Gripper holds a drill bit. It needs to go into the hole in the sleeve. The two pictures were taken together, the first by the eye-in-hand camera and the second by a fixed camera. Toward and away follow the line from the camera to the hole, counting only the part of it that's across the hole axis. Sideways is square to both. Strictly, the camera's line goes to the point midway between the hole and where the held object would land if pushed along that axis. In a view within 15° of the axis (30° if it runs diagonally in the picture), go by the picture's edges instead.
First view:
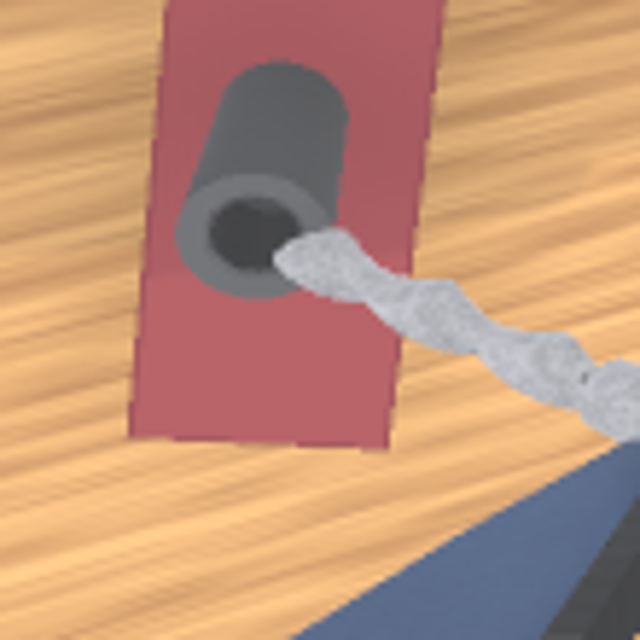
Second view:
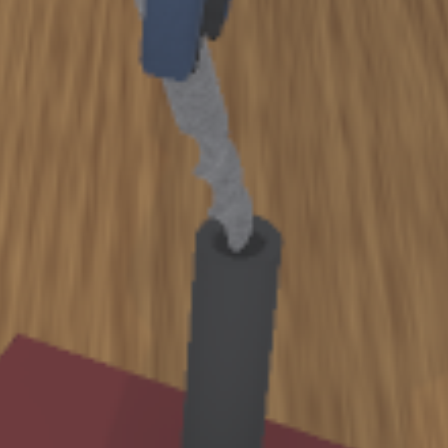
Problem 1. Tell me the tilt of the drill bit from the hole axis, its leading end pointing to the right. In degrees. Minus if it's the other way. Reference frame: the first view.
-32
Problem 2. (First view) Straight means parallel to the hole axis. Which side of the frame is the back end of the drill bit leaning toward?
Right
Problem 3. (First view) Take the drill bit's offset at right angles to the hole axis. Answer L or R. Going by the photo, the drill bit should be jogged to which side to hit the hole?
L
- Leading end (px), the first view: (305, 249)
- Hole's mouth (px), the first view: (255, 237)
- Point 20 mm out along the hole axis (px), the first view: (236, 320)
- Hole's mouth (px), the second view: (238, 239)
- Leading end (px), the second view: (236, 230)
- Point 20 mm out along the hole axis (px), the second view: (249, 116)
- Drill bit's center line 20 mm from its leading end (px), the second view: (219, 174)
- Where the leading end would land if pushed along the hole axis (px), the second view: (234, 258)
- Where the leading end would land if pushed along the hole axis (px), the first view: (308, 232)
